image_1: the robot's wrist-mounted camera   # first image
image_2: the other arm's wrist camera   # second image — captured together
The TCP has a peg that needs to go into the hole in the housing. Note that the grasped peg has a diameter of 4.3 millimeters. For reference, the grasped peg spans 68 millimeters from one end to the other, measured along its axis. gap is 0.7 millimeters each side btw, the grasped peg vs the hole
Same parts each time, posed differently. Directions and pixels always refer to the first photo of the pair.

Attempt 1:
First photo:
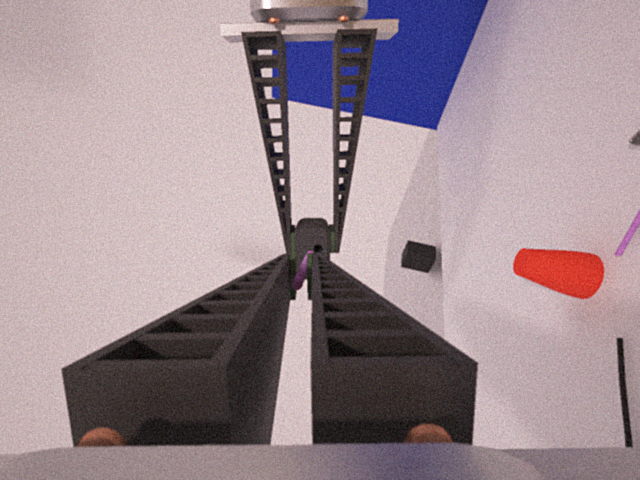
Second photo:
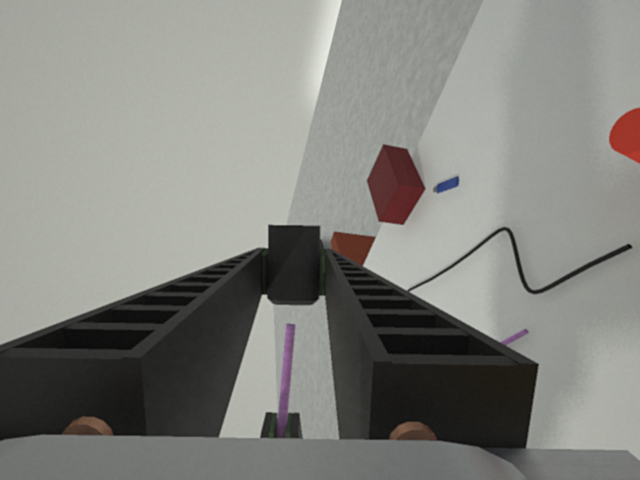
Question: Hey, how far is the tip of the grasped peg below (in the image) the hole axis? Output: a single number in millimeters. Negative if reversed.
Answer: 0.7
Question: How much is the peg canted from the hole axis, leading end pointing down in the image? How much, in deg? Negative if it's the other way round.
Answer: 3
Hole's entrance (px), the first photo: (318, 248)
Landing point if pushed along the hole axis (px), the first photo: (310, 250)

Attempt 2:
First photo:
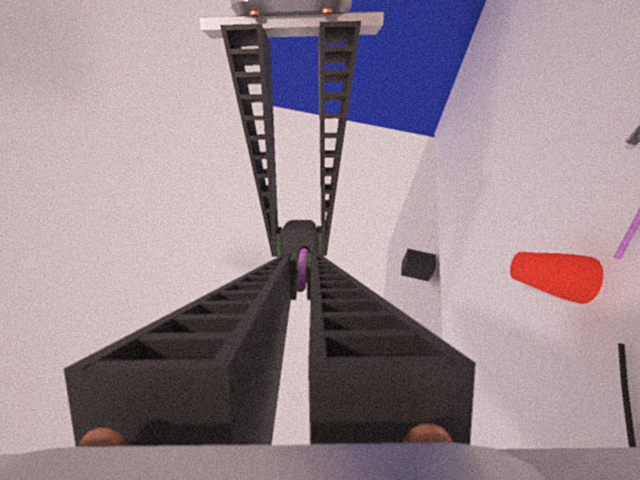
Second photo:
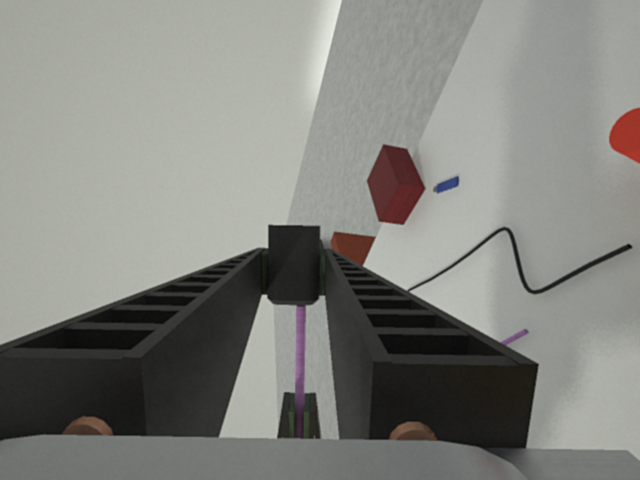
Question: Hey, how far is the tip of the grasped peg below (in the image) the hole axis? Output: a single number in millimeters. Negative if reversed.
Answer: 0.0
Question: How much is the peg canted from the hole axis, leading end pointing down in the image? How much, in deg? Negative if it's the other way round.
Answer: 0
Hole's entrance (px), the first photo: (304, 251)
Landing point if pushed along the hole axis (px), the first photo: (304, 251)

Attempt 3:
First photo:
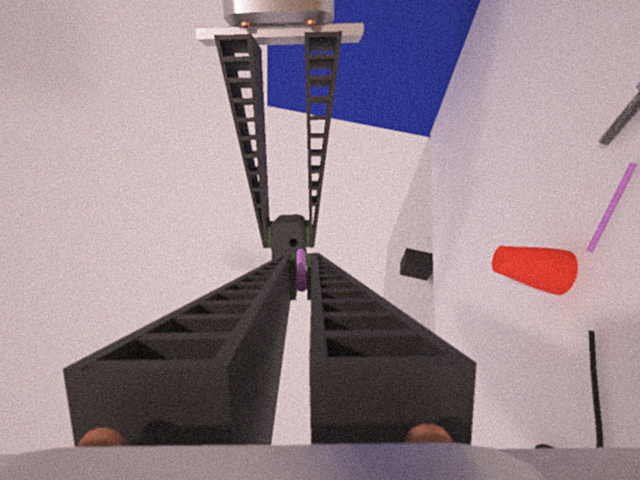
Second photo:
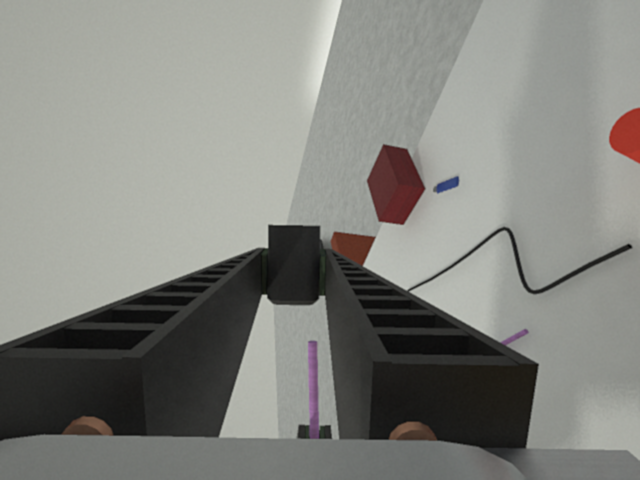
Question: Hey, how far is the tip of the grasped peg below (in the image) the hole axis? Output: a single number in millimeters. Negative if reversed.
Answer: 2.1
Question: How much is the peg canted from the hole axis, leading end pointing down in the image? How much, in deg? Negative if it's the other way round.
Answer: 0
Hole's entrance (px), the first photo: (293, 242)
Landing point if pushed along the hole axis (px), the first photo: (302, 246)
